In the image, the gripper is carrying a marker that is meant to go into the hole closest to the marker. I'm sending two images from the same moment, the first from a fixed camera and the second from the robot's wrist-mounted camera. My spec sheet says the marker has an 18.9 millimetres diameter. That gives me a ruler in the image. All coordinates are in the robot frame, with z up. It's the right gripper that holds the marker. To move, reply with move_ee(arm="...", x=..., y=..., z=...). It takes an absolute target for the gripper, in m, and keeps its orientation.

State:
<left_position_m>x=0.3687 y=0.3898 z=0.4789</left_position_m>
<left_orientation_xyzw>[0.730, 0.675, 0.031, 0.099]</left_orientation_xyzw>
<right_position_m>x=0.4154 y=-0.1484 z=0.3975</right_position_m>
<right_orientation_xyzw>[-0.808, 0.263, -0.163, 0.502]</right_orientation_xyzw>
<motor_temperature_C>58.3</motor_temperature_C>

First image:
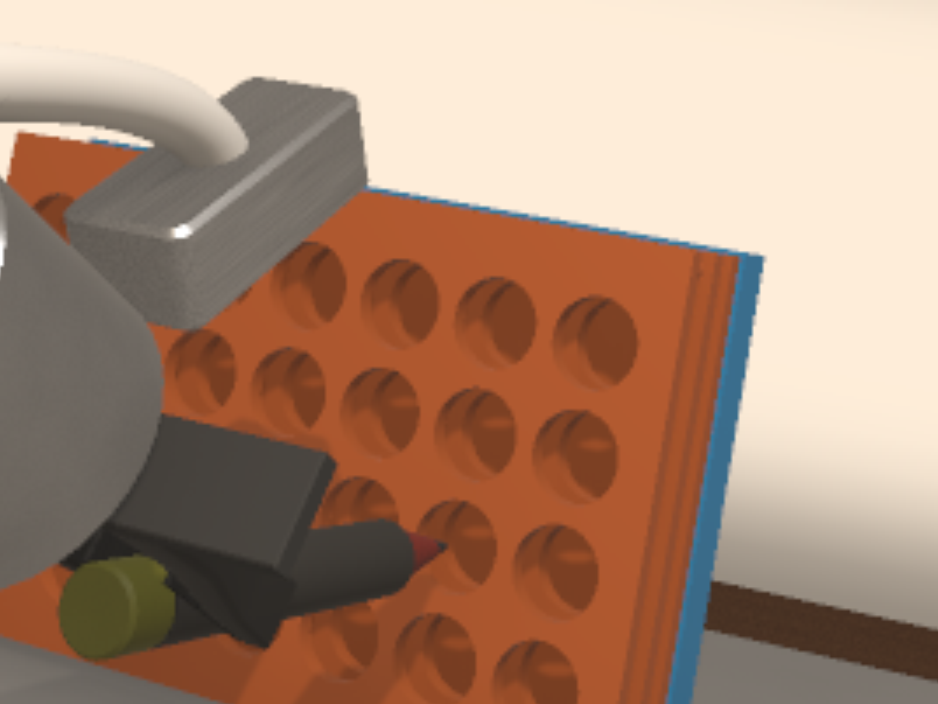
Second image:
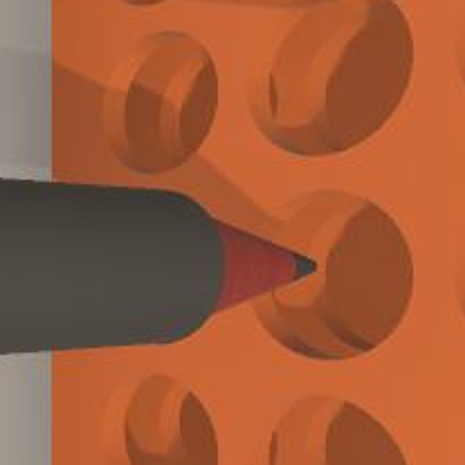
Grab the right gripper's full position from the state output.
x=0.4154 y=-0.1484 z=0.3975
